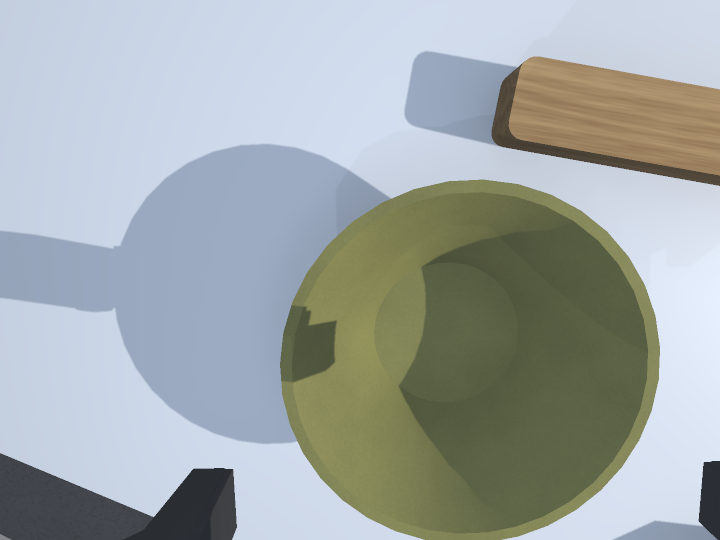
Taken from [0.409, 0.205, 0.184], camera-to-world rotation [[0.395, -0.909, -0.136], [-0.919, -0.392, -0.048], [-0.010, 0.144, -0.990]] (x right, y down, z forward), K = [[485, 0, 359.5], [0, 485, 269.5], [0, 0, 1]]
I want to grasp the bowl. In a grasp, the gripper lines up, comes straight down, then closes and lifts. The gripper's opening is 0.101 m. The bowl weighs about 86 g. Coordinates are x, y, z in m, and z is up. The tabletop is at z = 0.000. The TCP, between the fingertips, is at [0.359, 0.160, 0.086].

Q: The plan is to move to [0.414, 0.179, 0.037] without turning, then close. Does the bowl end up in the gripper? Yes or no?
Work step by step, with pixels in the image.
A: Open fingertips: [286, 220] and [621, 213]
Their height above the table: 0.037 m
Way in: clear.
The fingers overlap it by 0.009 m from their tips.
They meet a corner or a slope.
That's too steep for friction to hold.
Answer: No

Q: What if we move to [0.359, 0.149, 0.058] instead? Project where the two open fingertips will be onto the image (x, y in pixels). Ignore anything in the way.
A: [298, 449] and [663, 443]

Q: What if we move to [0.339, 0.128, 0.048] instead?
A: [340, 512] and [672, 508]

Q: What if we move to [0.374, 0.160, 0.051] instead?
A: [286, 380] and [640, 374]

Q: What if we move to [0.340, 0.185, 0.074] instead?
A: [124, 493] and [536, 487]

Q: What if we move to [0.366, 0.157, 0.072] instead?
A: [269, 443] and [681, 436]

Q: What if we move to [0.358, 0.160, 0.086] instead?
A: [234, 500] and [698, 494]

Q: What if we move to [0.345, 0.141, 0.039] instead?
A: [312, 467] and [628, 462]
